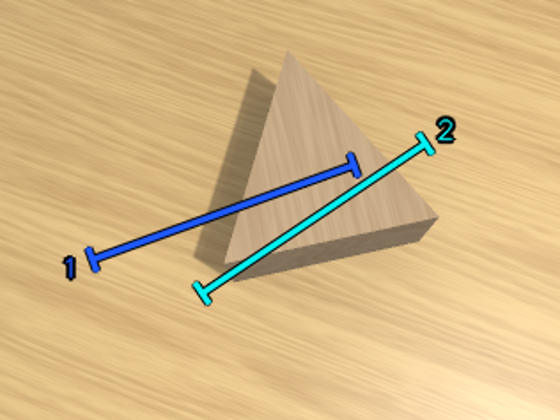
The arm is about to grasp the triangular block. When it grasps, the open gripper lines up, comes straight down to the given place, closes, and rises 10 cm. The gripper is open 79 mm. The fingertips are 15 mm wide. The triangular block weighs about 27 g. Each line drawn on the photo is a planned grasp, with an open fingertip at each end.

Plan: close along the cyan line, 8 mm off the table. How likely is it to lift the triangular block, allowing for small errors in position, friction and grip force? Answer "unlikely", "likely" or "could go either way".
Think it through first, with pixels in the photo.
Open fingertips: (202, 293) and (425, 143)
Way in: clear.
The fingers overlap it by 21 mm from their tips.
Width at the pads: 50 mm
Once gripped, the pads press on it head-on.
Weight: about 27 g
Center of mass: (315, 187), 11 mm horizontally from the middle of where it's gripped
The pads can hold that.
Answer: likely
